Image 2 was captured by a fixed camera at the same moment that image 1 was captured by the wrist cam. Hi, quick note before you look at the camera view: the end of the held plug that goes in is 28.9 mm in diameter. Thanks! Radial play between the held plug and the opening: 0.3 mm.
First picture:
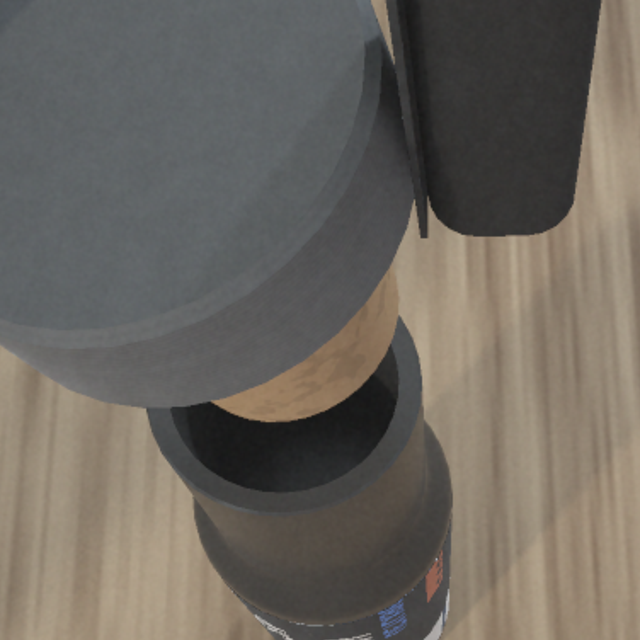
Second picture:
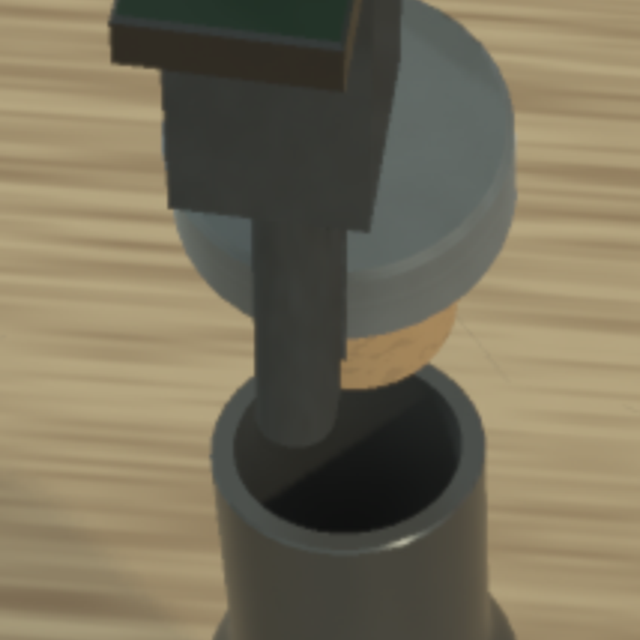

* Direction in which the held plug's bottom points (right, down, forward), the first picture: [0.16, 0.25, 0.95]

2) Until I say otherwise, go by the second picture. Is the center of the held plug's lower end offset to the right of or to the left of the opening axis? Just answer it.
Right
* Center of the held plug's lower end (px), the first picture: (286, 312)
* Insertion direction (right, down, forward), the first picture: [-0.04, 0.27, 0.96]
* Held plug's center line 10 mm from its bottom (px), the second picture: (352, 257)
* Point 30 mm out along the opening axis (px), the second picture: (336, 281)
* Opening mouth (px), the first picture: (284, 383)
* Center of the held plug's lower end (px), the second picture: (357, 300)
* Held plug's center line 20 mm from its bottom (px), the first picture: (210, 214)
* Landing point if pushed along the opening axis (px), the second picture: (365, 425)
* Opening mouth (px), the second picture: (347, 445)

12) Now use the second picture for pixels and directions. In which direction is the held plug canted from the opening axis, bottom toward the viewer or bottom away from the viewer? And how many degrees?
Away, 11.7°

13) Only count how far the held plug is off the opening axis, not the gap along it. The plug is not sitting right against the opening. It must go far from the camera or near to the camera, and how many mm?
Near to the camera, by 3.1 mm.

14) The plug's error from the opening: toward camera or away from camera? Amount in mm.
Away from camera, 3.1 mm.
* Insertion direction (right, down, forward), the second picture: [-0.01, 0.55, 0.84]
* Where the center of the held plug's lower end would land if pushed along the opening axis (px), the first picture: (311, 395)

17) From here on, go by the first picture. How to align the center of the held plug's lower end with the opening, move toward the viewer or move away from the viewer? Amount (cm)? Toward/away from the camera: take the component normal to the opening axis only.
Away, 0.28 cm

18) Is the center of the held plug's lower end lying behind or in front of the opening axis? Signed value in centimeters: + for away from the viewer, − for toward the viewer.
-0.28
